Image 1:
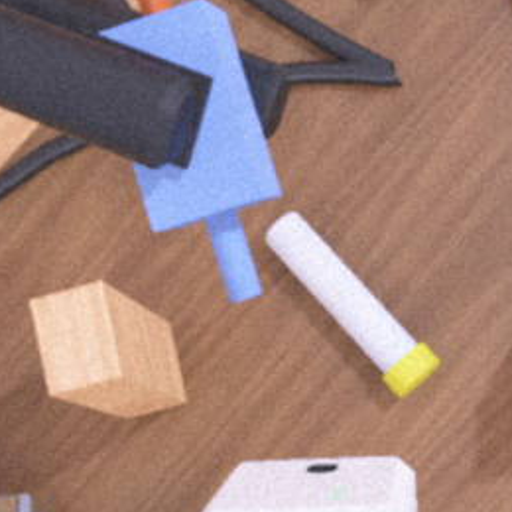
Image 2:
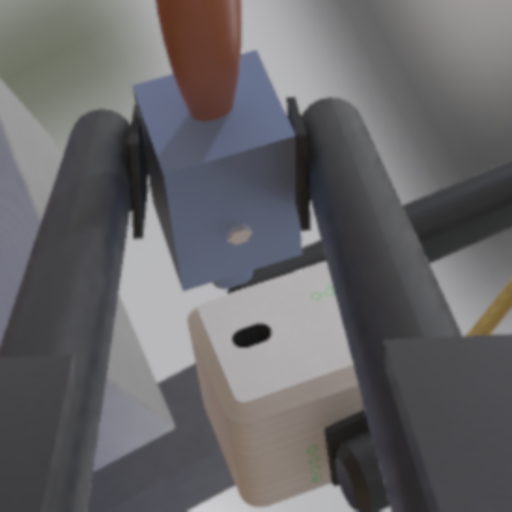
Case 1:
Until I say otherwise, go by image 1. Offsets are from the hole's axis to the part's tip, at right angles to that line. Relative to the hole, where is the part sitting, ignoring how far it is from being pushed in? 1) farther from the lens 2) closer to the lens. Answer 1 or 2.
1
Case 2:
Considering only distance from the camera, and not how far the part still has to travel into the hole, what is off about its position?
It is too far from the camera
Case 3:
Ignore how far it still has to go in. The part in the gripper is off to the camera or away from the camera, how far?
Away from the camera, 4.0 mm.
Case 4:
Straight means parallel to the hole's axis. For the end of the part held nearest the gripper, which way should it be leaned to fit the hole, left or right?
right
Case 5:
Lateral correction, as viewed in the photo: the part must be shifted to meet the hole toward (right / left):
Right
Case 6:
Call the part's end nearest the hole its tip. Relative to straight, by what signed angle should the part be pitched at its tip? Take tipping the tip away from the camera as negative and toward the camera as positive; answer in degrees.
-2°
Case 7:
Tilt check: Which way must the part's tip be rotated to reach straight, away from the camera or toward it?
The tip must be rotated 2° away from the camera.
